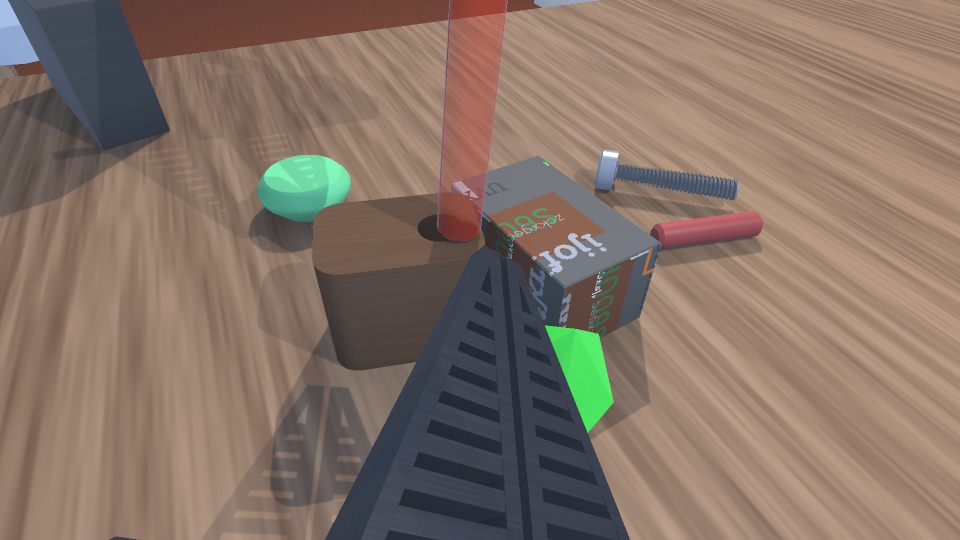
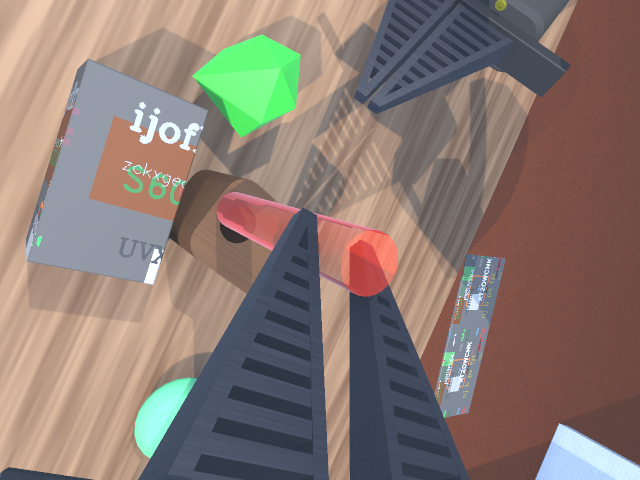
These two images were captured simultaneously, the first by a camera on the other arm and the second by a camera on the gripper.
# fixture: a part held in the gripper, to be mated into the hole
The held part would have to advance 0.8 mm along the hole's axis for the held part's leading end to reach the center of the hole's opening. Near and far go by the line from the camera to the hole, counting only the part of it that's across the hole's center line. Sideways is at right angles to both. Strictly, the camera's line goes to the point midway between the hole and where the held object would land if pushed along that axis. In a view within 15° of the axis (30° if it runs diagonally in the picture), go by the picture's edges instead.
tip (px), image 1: (458, 229)
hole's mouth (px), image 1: (440, 227)
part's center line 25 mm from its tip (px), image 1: (463, 170)
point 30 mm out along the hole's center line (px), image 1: (437, 157)
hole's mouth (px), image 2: (238, 224)
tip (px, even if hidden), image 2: (233, 210)
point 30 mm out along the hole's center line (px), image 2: (266, 237)
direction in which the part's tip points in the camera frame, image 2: [-0.46, -0.17, 0.87]
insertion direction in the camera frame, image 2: [-0.53, -0.21, 0.82]
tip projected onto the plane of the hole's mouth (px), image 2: (233, 209)
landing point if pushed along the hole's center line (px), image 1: (458, 231)
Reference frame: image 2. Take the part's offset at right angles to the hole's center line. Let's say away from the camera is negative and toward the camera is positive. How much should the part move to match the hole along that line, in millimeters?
-5 mm
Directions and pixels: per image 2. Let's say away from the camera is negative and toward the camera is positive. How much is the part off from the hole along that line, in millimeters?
+5 mm
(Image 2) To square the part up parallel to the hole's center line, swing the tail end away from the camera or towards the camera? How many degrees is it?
5.3° away
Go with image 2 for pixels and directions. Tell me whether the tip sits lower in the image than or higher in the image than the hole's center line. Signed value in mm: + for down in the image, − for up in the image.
-5
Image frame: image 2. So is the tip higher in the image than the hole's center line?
yes
